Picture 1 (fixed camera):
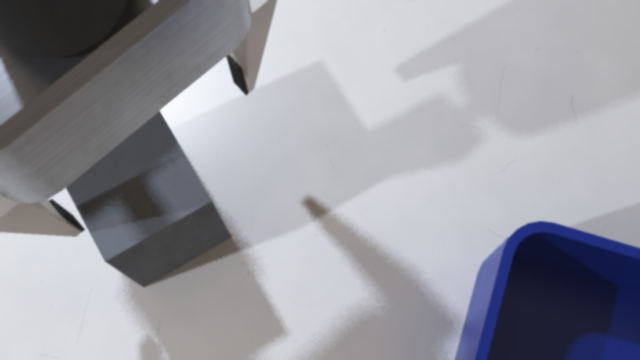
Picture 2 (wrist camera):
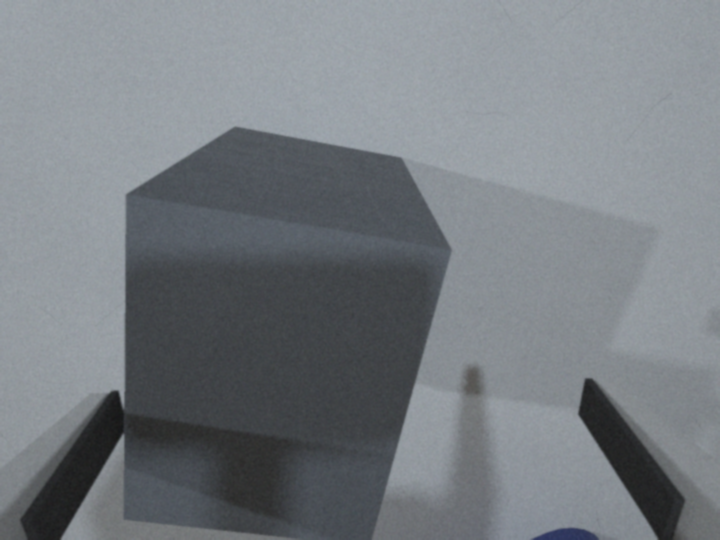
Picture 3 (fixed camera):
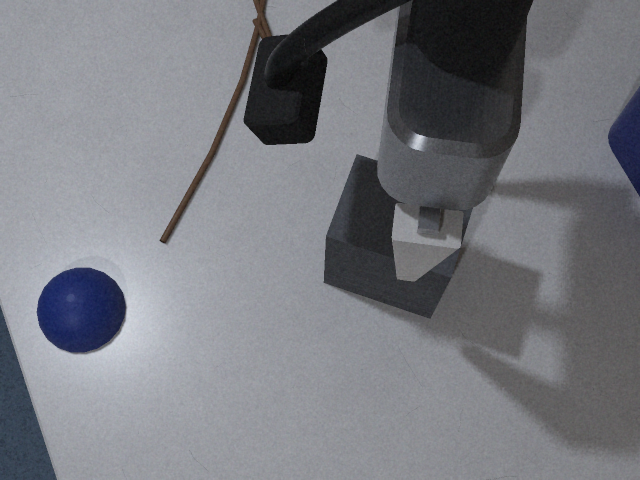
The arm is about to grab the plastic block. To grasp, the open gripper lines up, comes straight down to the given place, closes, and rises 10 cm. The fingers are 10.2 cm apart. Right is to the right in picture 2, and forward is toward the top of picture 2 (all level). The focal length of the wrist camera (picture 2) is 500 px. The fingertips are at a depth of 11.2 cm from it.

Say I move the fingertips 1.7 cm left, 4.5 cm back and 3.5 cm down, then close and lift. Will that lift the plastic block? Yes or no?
No

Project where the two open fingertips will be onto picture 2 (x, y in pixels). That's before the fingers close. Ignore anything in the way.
(139, 451) and (456, 442)

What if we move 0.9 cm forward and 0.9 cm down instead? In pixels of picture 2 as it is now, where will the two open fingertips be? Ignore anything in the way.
(133, 351) and (569, 340)
